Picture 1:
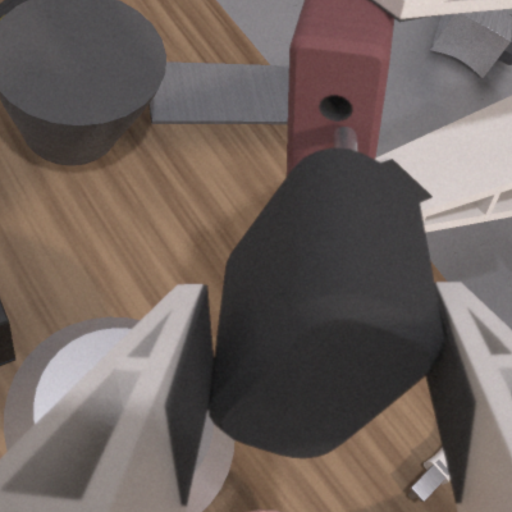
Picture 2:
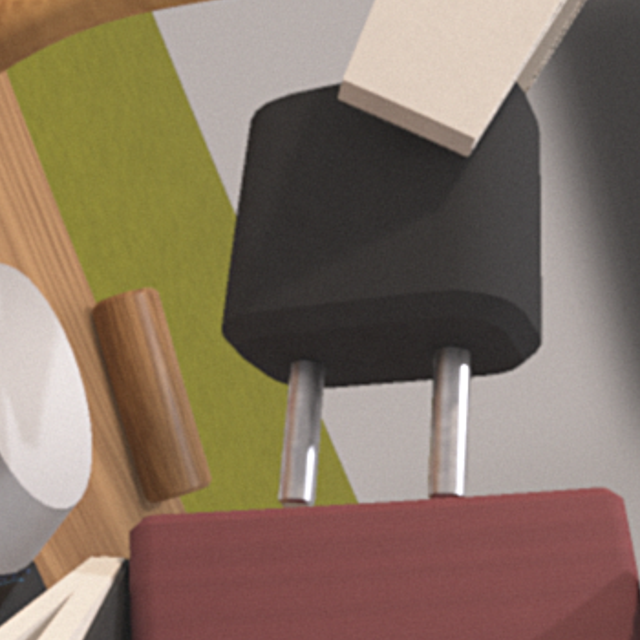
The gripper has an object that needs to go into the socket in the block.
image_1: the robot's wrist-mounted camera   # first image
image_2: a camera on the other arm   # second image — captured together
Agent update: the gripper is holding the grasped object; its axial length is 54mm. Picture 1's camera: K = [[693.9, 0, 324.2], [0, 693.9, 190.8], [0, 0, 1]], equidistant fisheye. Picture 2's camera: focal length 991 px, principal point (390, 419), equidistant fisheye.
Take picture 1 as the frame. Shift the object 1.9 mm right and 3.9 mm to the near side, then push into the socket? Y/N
No. Tilt the object's rear end 7° left and 9° to the far side, pivoting on its leading end. Turn it 28° counterclockwise, as seen from its rear end. Then make that move, and slide it straight in.

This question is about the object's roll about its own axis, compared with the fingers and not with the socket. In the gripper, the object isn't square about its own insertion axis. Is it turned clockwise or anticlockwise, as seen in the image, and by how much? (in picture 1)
clockwise, 32°

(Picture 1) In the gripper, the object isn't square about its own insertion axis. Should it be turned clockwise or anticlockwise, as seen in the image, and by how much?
anticlockwise, 32°

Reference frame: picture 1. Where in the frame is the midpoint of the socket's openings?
(332, 145)

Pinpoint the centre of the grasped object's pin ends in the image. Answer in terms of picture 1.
(318, 169)

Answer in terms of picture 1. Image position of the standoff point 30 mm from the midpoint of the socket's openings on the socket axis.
(309, 266)

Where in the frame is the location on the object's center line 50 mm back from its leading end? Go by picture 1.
(319, 377)

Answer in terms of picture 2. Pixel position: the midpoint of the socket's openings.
(406, 522)

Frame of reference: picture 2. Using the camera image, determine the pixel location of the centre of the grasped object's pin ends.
(368, 504)

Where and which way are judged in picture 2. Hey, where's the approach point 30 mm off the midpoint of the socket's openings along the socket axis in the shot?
(379, 296)

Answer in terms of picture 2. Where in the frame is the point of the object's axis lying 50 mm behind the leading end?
(393, 139)

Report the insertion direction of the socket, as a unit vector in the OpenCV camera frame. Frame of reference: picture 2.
[0.11, 0.90, -0.41]

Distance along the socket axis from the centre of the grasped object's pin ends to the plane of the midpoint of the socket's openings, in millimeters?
3.3 mm

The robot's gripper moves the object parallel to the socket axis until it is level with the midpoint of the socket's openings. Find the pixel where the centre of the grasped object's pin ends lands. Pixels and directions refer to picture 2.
(371, 530)

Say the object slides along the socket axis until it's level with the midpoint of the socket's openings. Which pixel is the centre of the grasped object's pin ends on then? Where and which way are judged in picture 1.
(320, 157)
